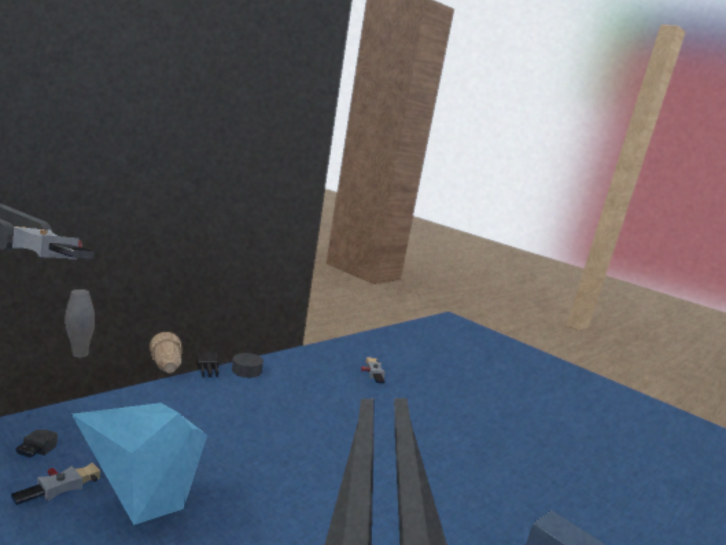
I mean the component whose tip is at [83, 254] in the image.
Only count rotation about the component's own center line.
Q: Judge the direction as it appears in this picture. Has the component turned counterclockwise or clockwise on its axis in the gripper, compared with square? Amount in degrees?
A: 8° clockwise
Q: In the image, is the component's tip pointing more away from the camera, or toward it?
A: Toward
